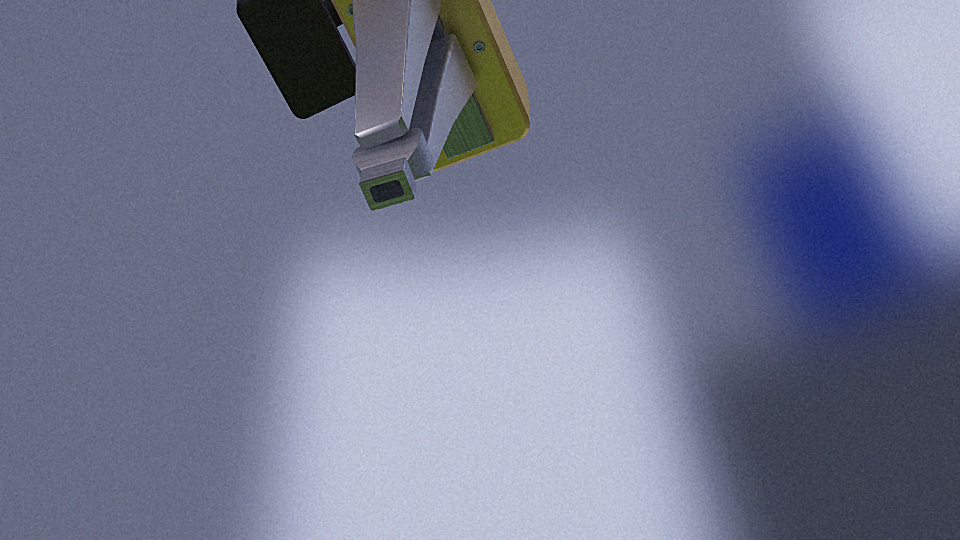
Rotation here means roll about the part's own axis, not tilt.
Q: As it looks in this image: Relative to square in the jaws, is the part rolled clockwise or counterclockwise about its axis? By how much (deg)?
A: clockwise, 5 deg

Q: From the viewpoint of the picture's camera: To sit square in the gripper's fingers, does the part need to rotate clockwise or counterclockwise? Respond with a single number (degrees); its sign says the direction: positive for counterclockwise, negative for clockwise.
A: +5

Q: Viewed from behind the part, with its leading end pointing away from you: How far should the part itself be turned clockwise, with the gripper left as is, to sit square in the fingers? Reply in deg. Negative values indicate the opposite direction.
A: +5
